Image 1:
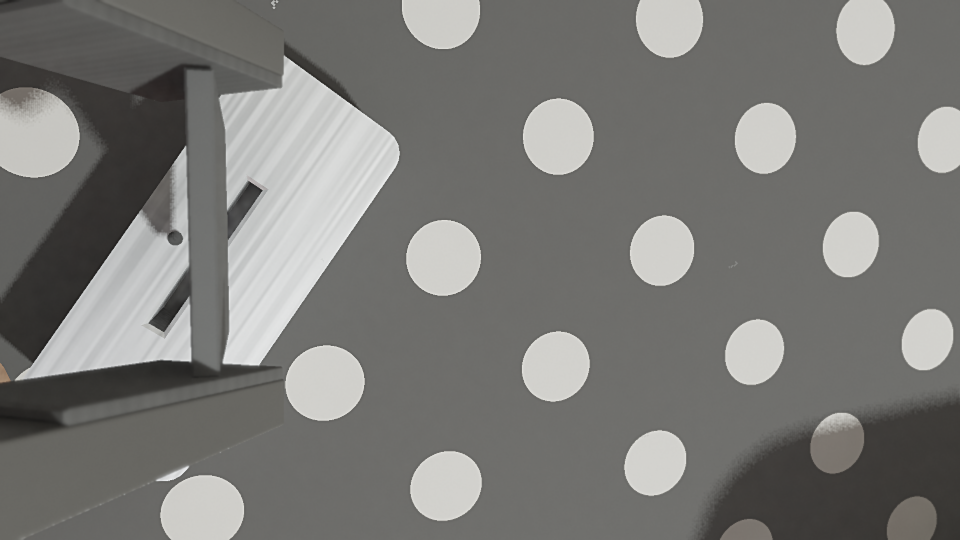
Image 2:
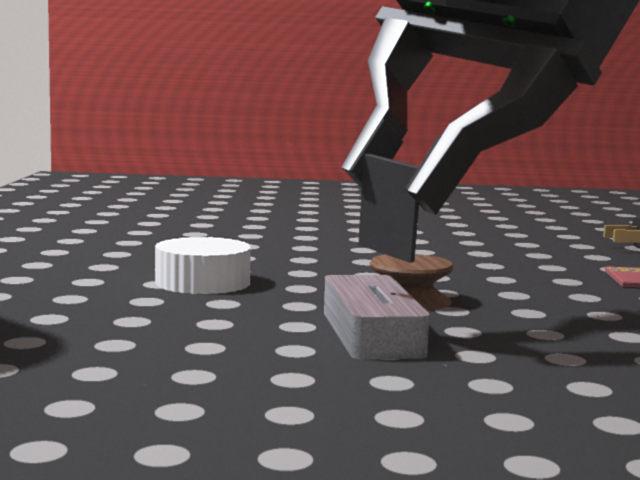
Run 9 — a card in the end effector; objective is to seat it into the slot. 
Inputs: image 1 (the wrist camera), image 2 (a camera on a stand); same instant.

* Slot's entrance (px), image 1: [205, 256]
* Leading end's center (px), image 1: [218, 230]
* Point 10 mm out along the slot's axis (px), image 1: [195, 265]
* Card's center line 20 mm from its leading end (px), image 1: [209, 227]
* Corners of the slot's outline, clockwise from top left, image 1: [247, 180], [262, 190], [163, 333], [147, 323]
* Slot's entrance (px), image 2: [380, 294]
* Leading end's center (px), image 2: [385, 253]
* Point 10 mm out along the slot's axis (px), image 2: [381, 266]
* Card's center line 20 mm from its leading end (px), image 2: [389, 195]
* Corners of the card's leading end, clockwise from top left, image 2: [358, 245], [362, 244], [414, 262], [410, 263]
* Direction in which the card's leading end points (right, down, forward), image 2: [-0.05, 0.96, 0.29]
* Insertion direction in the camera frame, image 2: [-0.03, 0.98, 0.18]
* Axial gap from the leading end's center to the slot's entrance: 0.0156 m
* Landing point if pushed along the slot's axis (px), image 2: [383, 298]
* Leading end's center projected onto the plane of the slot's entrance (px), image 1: [229, 222]

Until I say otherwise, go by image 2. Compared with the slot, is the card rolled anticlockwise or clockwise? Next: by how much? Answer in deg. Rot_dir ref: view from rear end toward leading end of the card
34° anticlockwise

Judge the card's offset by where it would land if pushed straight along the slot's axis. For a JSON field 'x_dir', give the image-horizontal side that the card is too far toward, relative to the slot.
right

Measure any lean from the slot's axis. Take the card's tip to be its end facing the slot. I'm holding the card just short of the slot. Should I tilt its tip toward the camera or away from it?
Toward the camera.

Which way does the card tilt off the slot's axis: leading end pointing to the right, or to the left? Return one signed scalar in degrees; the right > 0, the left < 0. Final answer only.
-1

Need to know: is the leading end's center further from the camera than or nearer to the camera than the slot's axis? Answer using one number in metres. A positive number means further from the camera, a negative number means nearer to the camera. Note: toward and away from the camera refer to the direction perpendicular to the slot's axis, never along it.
-0.0058
